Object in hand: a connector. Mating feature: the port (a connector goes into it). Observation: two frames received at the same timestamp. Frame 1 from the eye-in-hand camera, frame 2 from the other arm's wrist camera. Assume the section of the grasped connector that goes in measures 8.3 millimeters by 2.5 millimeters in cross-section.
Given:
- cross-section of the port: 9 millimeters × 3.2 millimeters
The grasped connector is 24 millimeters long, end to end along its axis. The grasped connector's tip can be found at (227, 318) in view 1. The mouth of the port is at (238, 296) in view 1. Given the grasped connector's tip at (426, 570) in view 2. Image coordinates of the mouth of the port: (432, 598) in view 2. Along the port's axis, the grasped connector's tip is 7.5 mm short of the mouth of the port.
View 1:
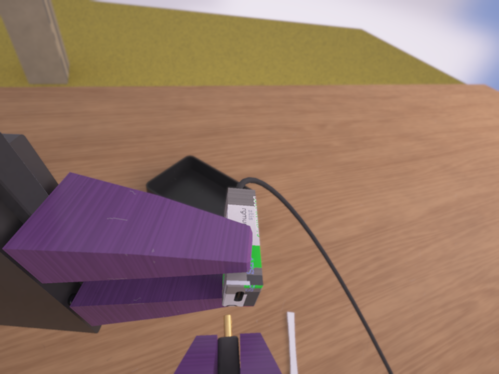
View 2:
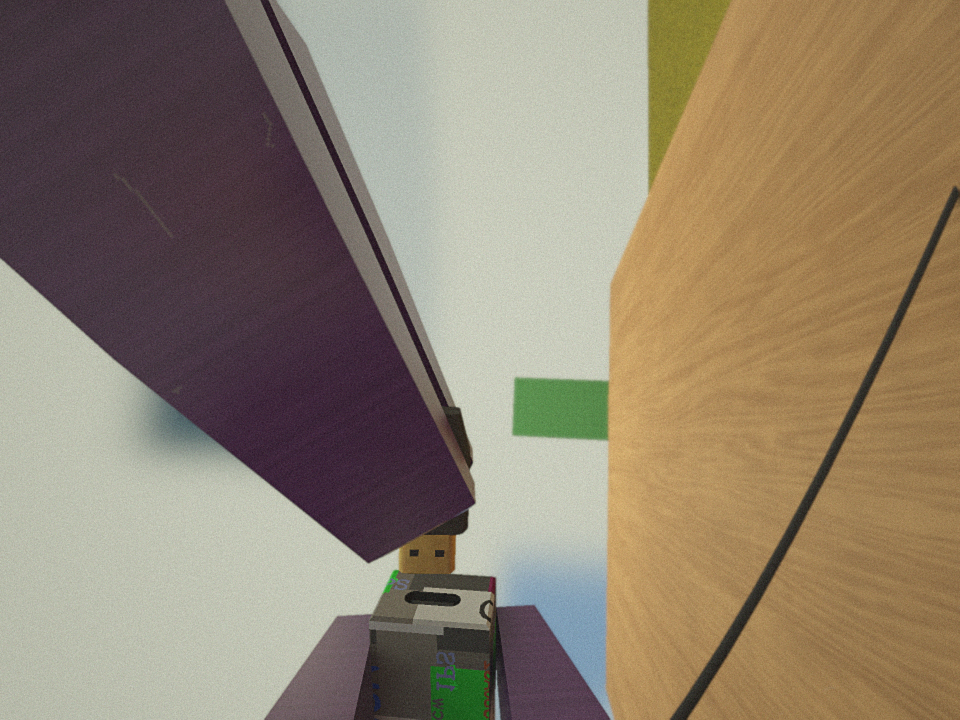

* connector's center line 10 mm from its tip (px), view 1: (228, 351)
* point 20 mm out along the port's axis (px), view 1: (240, 360)
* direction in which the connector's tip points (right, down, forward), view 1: [-0.09, -0.73, 0.68]
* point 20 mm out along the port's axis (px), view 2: (430, 478)
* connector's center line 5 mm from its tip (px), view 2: (427, 537)
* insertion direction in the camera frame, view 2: [0.00, 0.98, 0.18]
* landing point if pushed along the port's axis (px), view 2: (427, 616)
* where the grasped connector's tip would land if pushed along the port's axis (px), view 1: (227, 296)
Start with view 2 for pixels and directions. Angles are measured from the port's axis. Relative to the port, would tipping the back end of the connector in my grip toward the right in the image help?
No
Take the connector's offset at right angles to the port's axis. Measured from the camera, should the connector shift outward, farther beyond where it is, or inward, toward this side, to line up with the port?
Outward
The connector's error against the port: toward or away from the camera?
Toward
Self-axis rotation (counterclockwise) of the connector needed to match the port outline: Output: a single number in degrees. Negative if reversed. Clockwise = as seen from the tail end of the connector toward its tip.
-8
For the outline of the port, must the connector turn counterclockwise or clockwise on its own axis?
clockwise
